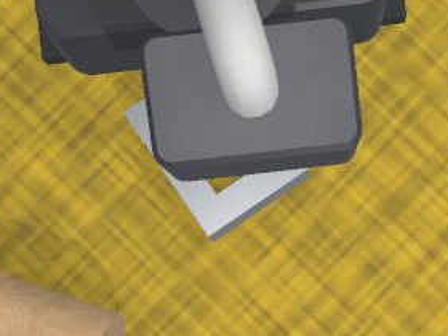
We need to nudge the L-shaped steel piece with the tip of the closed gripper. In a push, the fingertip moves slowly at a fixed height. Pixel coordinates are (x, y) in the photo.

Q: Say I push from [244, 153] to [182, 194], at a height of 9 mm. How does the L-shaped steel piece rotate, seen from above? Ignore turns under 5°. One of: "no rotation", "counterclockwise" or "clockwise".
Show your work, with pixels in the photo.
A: In the photo, it goes mostly left.
The center of mass is at [211, 176].
The push's line passes through the center of mass.
Pushing left, through the center of mass, slides it with almost no turn.
Answer: no rotation
